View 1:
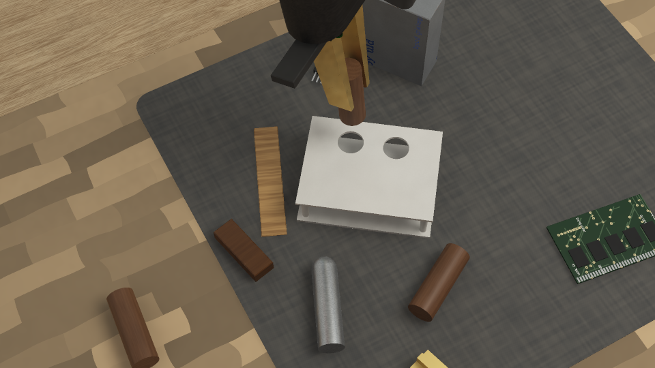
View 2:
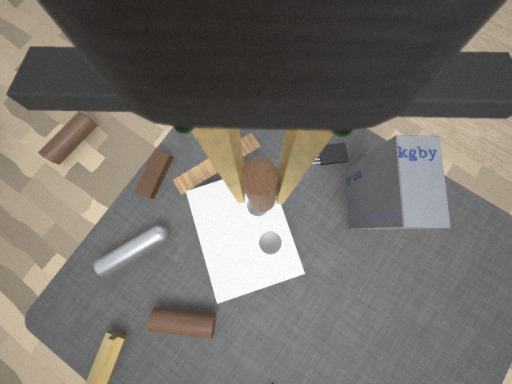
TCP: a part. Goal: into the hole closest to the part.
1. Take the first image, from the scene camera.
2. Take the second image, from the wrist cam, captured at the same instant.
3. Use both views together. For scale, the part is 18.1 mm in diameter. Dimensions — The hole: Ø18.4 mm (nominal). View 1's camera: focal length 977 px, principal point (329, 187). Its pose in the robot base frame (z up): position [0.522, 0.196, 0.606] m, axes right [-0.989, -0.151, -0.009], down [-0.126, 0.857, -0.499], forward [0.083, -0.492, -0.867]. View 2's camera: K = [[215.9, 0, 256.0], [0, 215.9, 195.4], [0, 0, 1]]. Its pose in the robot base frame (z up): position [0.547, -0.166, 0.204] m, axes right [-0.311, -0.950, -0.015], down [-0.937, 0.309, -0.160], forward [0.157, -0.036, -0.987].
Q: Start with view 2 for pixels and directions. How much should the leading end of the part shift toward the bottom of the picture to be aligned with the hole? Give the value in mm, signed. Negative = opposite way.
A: +1
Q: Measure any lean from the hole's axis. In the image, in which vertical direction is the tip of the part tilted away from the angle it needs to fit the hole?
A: Down
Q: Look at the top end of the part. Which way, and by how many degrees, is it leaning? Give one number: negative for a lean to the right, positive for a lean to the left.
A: +2.7°
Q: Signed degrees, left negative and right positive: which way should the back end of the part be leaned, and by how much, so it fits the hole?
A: +2.7°
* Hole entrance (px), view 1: (350, 142)
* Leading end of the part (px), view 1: (352, 114)
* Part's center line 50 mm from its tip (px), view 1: (347, 71)
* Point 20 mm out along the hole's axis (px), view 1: (351, 126)
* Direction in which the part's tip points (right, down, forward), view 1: [0.08, 0.48, 0.87]
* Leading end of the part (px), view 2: (262, 199)
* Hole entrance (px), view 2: (257, 205)
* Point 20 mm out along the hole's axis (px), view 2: (257, 202)
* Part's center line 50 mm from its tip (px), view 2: (259, 177)
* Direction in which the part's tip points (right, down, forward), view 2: [0.06, 0.22, 0.97]
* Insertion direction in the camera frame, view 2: [0.01, 0.16, 0.99]
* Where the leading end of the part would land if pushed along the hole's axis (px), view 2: (262, 204)
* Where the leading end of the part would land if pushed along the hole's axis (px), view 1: (352, 138)
